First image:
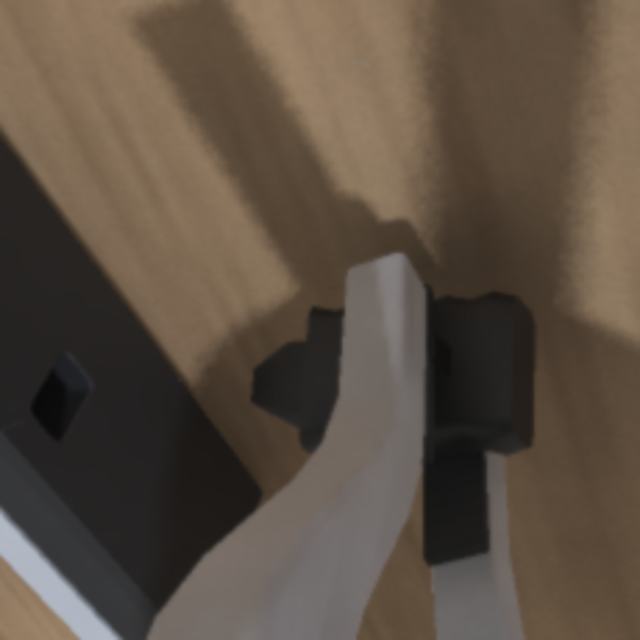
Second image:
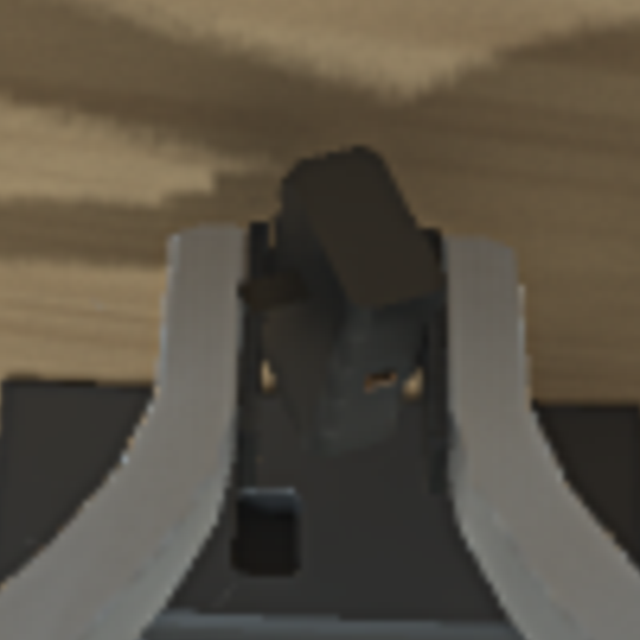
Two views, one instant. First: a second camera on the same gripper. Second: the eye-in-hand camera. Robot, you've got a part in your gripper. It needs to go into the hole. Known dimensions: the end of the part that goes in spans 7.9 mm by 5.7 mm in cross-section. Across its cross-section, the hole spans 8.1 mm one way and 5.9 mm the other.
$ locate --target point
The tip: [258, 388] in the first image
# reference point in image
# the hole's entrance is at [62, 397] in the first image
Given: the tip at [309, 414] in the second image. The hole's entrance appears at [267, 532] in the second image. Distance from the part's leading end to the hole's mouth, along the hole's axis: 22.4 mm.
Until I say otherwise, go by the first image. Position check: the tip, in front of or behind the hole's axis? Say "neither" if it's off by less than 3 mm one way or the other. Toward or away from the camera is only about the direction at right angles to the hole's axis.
behind

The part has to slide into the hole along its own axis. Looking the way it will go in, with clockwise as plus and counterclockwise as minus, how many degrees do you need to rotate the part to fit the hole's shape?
+24°

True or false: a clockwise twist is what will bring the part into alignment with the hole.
True

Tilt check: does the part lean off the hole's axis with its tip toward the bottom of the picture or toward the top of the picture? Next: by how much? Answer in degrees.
1° down

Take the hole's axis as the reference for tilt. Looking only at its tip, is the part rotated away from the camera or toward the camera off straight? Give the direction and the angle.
Toward the camera, 8°

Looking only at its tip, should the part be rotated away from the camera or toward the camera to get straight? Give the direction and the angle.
Away from the camera, 8°

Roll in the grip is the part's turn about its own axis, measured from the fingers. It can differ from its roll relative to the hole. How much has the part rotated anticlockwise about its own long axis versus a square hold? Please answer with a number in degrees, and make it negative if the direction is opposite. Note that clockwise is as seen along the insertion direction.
+24

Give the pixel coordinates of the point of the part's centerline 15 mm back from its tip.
[397, 379]

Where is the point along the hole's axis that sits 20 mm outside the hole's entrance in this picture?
[215, 389]

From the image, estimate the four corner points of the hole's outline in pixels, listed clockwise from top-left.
[65, 349], [94, 385], [60, 445], [29, 408]

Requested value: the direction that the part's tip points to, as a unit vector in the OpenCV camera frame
[-0.93, 0.10, 0.36]

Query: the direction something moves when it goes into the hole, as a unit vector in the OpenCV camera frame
[-0.87, 0.10, 0.49]

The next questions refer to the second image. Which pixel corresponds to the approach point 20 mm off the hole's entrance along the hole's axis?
[271, 452]

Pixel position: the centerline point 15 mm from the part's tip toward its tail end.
[337, 319]

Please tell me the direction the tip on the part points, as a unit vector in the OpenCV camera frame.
[-0.14, 0.63, 0.77]

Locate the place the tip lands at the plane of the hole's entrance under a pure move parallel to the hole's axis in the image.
[299, 508]

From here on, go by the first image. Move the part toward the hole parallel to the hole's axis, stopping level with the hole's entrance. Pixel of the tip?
[87, 396]
